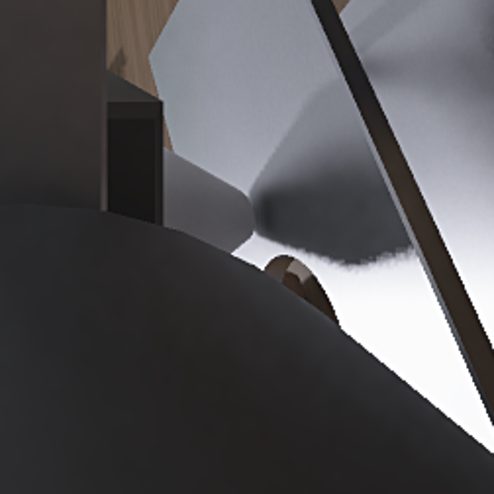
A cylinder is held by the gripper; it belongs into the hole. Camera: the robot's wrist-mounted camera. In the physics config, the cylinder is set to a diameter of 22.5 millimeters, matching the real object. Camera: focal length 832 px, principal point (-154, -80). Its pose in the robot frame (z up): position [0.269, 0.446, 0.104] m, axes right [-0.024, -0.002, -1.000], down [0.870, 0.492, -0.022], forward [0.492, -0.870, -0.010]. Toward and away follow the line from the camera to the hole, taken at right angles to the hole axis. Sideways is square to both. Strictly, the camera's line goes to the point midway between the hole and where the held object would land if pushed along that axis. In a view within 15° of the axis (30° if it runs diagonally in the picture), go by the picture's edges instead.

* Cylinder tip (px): (239, 214)
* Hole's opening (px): (299, 347)
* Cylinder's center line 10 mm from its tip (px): (180, 216)
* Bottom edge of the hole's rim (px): (316, 447)
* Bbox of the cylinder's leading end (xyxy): [224, 188, 254, 240]
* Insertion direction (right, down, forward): [1.00, 0.02, 0.01]
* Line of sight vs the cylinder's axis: 58 degrees
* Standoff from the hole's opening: 1.8 mm
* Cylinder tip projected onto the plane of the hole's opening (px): (250, 214)
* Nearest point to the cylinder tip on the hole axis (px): (286, 346)
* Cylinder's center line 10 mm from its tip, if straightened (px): (177, 213)
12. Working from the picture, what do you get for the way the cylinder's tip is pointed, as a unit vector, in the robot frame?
[0.06, -0.11, -0.99]
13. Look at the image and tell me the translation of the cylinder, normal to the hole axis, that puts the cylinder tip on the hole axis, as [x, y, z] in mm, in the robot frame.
[4.7, 19.4, 0.0]
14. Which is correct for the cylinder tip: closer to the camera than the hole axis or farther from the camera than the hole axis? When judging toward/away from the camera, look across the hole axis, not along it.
Farther
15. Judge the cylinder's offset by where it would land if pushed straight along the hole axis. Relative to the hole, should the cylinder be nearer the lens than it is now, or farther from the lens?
Nearer
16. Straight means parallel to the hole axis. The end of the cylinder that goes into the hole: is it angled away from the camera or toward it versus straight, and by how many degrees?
Away from the camera, 7°
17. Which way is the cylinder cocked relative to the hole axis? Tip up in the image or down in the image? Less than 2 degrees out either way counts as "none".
Up
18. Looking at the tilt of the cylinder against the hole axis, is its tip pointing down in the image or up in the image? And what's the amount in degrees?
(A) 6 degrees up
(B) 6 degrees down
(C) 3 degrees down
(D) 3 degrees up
D
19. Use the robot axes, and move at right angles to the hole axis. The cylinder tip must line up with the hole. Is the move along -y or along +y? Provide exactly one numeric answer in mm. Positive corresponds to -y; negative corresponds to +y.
-19.4
